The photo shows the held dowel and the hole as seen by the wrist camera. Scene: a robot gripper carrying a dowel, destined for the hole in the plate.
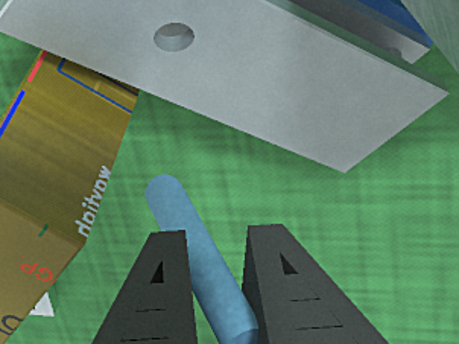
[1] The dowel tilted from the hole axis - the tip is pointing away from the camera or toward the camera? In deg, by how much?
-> away, 4 degrees
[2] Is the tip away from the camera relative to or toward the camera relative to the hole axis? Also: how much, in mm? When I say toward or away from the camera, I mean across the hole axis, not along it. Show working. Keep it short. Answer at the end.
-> Tip at (157, 180), hole at (174, 37)
Gap along the axis ≈ 14.7 mm
Pushed straight in, it lands at (151, 110)
Its miss has a component of 70.0 px away from the camera
Scale that way ≈ 4.11 px/mm
Offset = 70.0 / 4.11 = 17.0 mm
Final answer: away, 17.0 mm
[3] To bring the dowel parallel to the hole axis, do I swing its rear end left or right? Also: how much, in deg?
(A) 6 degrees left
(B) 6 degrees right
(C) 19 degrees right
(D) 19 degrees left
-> D
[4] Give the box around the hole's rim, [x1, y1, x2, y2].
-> [153, 22, 194, 51]
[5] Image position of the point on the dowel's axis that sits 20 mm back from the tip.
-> (211, 281)
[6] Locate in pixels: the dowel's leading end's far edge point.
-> (158, 186)
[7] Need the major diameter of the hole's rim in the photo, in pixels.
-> 41 px
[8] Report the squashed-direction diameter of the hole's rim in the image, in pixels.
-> 29 px
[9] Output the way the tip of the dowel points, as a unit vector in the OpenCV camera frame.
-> [-0.37, -0.56, 0.74]
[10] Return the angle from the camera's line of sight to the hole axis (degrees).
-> 45 degrees
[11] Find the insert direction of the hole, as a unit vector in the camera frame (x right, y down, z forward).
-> [-0.05, -0.68, 0.73]
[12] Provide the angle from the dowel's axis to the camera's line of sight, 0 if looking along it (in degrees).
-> 52 degrees
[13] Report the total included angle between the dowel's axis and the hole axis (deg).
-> 20 degrees
